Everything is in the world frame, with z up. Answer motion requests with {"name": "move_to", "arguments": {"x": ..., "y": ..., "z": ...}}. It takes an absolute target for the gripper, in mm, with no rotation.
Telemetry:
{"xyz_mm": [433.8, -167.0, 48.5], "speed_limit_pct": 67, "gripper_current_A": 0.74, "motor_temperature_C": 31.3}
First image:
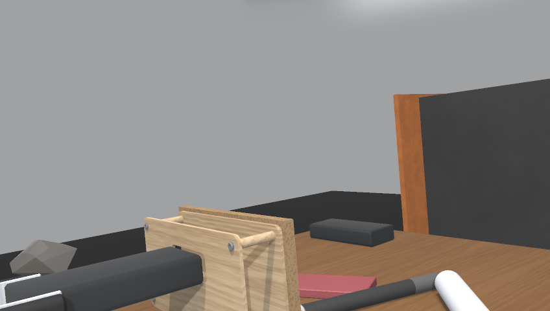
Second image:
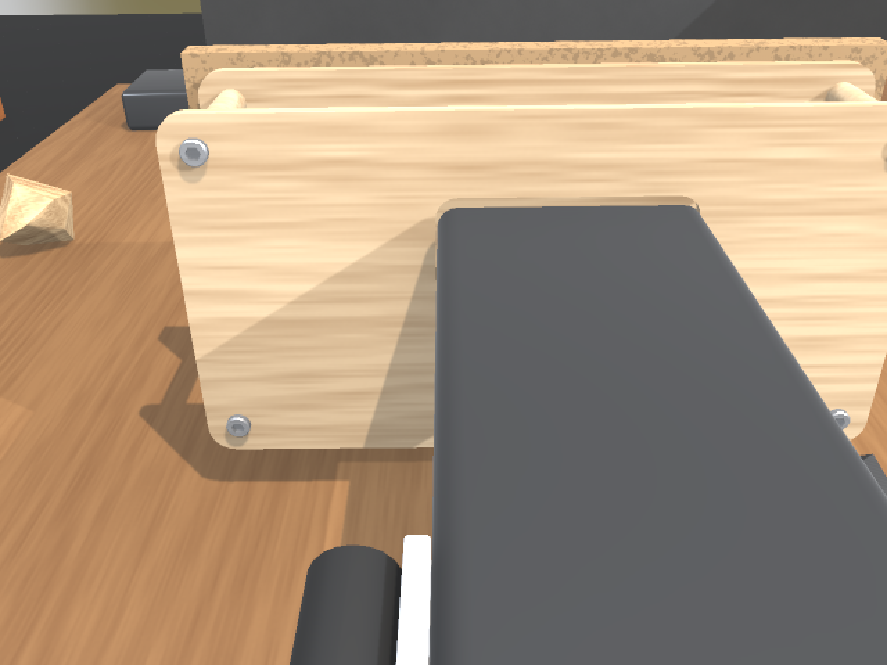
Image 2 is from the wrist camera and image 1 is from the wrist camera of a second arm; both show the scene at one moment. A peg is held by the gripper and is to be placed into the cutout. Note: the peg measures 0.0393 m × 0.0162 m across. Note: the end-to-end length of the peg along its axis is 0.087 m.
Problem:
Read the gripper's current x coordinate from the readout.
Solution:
433.8 mm
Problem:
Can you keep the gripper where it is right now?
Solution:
{"name": "move_to", "arguments": {"x": 433.8, "y": -167.0, "z": 48.5}}
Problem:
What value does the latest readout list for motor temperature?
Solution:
31.3 C
